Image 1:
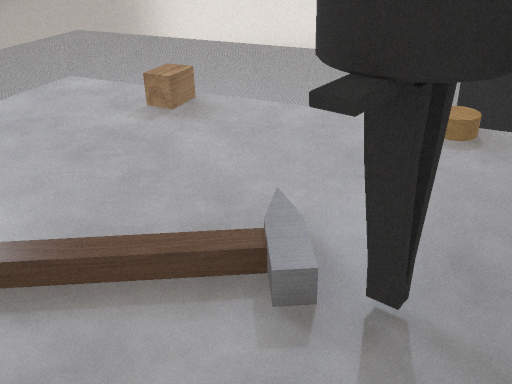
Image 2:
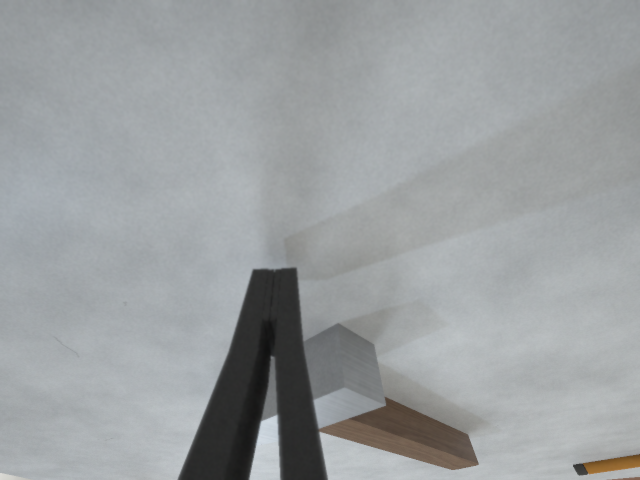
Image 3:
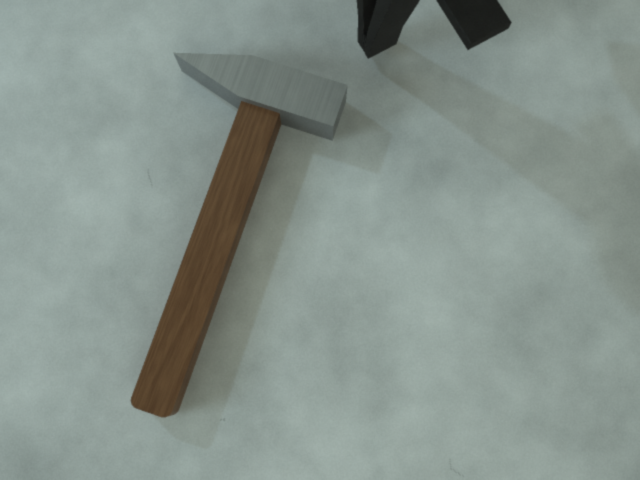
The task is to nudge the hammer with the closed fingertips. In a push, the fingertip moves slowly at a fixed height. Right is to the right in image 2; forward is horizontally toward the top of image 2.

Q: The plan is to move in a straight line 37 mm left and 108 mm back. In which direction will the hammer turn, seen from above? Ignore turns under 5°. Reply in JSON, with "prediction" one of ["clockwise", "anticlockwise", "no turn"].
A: {"prediction": "anticlockwise"}

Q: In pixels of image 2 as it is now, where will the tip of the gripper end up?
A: [229, 417]

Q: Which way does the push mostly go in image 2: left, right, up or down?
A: down

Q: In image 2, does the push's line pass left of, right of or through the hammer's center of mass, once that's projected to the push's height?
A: Left of it
